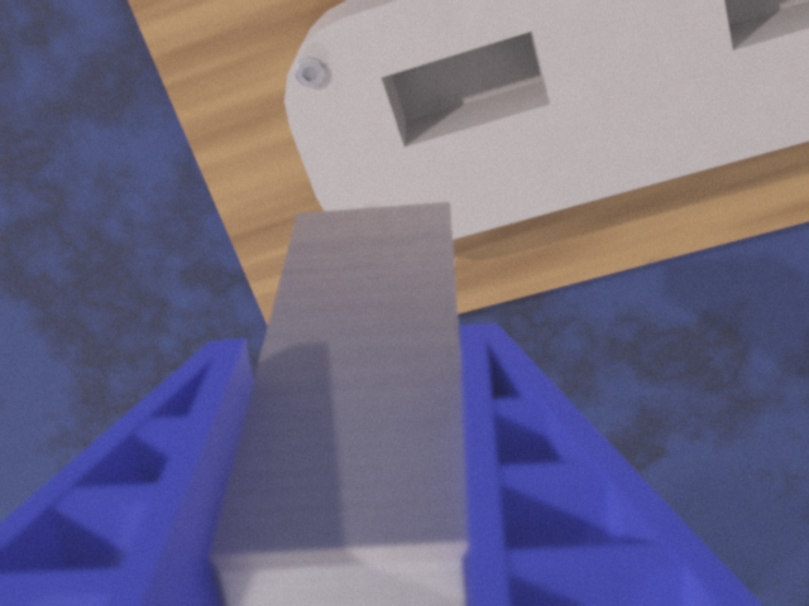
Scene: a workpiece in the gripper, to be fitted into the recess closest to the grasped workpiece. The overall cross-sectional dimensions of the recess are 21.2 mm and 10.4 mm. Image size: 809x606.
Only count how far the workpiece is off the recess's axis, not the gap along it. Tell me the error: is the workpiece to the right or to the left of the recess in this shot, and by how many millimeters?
To the left, 10 millimeters
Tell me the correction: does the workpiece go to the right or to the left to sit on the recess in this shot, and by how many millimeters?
To the right, 10 millimeters
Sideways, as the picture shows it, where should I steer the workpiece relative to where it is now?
Further right
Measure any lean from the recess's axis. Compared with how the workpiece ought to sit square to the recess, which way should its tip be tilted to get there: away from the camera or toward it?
Away from the camera
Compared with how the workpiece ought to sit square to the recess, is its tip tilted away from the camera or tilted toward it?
Toward it
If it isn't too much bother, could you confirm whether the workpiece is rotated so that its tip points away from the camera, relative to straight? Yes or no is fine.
No
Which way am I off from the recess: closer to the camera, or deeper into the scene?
Deeper into the scene.
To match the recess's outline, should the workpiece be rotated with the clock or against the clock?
against
